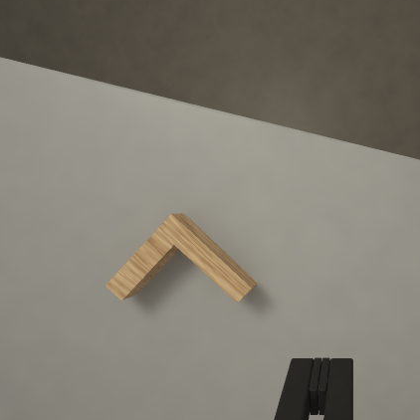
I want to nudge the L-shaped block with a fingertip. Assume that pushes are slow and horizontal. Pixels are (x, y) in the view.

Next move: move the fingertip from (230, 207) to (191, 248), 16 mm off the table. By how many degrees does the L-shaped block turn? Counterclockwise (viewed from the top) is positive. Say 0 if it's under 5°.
0
